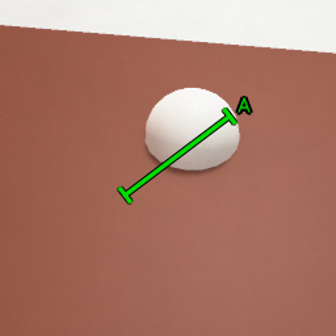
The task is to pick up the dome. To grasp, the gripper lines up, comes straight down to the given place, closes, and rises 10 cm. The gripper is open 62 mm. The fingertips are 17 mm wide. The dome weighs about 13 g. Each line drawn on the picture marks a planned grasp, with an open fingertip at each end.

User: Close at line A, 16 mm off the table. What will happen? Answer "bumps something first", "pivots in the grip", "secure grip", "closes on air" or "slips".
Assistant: bumps something first
